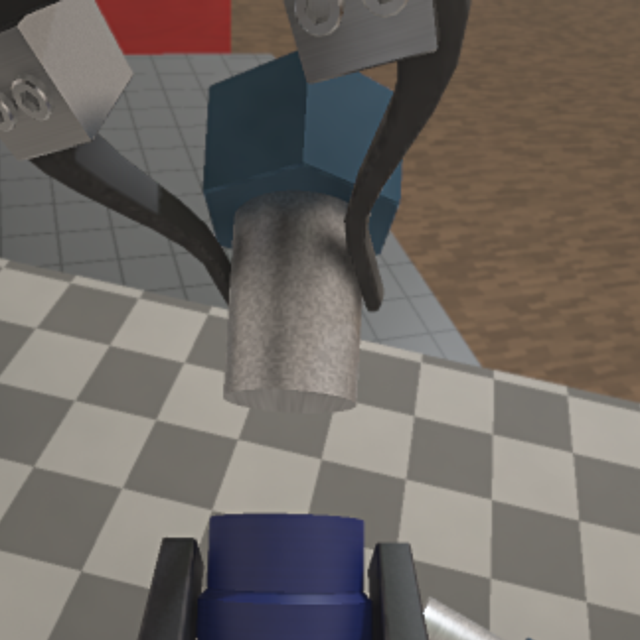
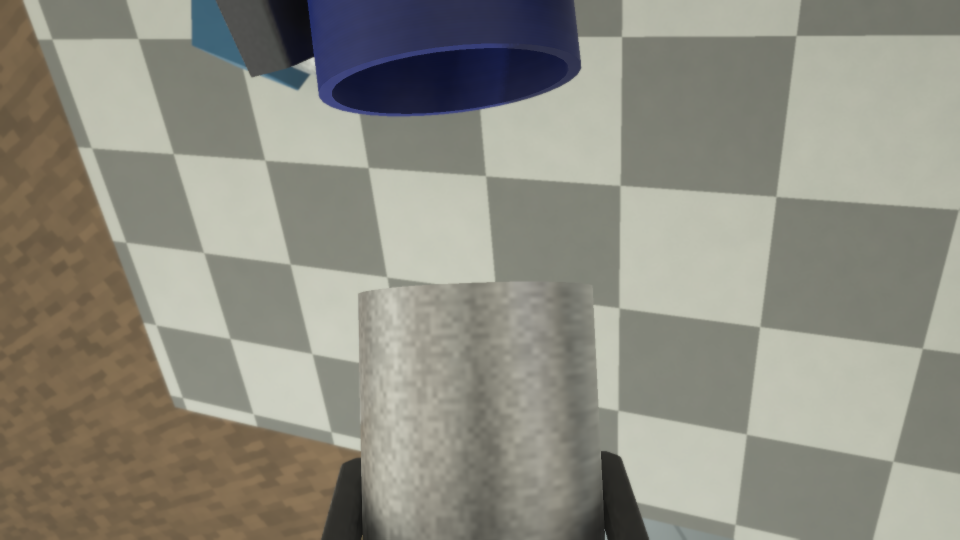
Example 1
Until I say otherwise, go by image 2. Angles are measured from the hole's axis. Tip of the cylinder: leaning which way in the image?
Right

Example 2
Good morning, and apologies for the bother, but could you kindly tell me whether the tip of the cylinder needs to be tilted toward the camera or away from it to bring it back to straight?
Toward
